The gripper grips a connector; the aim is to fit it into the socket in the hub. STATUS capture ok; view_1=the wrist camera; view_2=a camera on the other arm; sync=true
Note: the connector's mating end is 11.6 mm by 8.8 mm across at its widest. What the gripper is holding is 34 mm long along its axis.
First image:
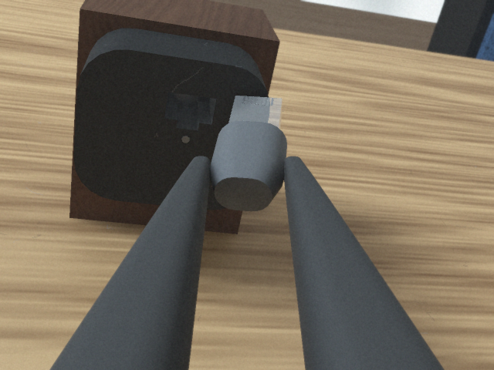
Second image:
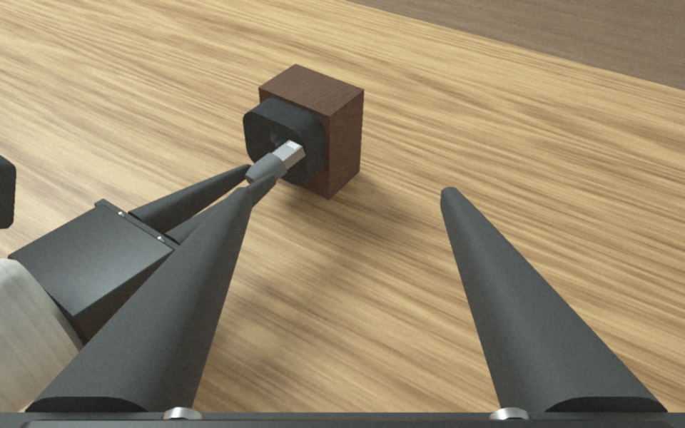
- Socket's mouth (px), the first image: (190, 108)
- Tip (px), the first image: (258, 107)
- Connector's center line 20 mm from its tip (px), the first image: (250, 154)
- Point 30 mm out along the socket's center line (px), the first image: (193, 164)
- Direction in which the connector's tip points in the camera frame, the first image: [0.11, -0.63, 0.77]
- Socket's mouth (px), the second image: (278, 140)
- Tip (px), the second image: (297, 147)
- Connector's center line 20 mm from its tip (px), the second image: (271, 167)
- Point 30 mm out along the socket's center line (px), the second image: (243, 166)
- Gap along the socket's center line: 2.7 mm
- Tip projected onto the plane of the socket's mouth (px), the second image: (300, 145)
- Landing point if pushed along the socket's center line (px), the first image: (257, 103)

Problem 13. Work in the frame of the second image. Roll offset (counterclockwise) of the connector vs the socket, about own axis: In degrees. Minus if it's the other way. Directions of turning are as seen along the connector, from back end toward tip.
11

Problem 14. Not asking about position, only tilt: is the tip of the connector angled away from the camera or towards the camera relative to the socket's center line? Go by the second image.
Towards

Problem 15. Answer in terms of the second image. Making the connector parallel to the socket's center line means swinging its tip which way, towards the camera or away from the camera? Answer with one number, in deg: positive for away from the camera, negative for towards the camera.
15

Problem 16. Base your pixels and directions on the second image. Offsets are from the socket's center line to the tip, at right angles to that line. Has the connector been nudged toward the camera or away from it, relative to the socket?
Toward it

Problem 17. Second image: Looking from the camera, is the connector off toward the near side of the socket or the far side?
Near side
